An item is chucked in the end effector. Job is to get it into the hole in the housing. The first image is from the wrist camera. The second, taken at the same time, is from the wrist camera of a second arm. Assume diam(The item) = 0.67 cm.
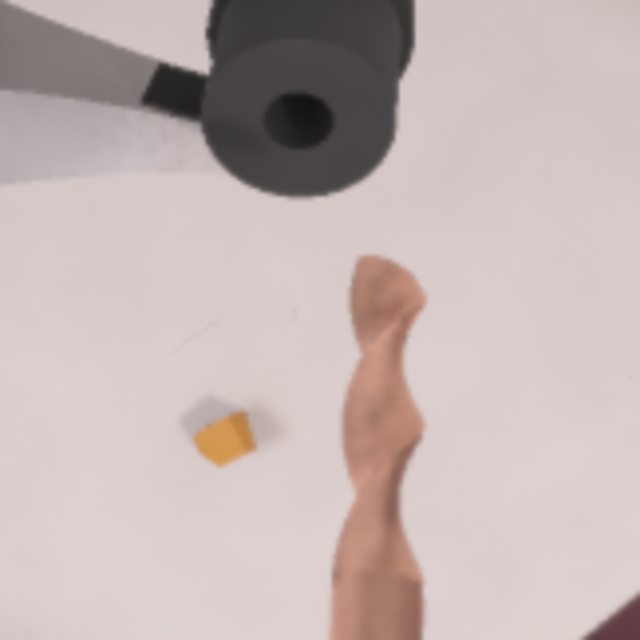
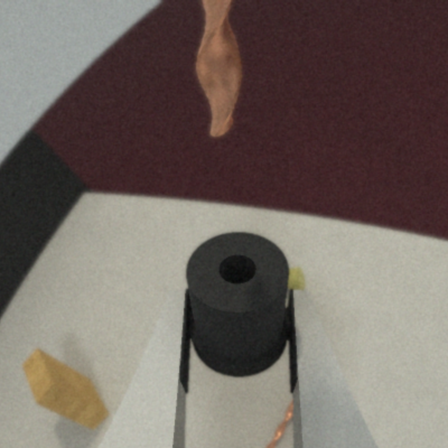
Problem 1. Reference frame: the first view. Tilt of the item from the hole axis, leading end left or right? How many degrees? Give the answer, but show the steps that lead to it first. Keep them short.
Leading end at [389, 275]
30 mm back along its center line: [380, 511]
If it were straight, that would be at [380, 511]
The difference has a component of 0.0 px right
At about 13.23 px/mm, that's 0.0 / 13.23 = 0.0 mm
Its tail end leans asin(0.0 / 30) = 0° that way
So: 0°

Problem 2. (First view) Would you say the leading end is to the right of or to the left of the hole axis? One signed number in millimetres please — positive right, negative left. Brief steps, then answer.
Leading end at [389, 275], hole at [298, 121]
Gap along the axis ≈ 25.6 mm
Pushed straight in, it lands at [395, 128]
Its miss has a component of 97.6 px right
Scale that way ≈ 10.03 px/mm
Offset = 97.6 / 10.03 = 9.7 mm
So: +9.7

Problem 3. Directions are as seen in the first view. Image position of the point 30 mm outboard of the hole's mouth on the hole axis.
[275, 297]

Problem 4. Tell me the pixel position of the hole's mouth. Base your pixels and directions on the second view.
[237, 269]

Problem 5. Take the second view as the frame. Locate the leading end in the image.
[221, 126]

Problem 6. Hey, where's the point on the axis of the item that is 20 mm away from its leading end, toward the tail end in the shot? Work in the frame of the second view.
[216, 10]

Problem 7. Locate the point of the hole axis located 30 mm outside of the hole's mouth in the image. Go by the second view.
[233, 135]

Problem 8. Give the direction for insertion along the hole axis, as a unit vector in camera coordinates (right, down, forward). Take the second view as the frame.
[0.00, 0.50, 0.86]

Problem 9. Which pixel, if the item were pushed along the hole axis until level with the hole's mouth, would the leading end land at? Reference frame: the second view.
[227, 232]

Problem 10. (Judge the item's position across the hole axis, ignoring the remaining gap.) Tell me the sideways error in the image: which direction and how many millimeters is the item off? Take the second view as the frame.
Left, 1.6 mm

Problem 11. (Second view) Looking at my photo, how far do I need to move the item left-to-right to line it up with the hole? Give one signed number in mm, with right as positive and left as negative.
+1.6 mm
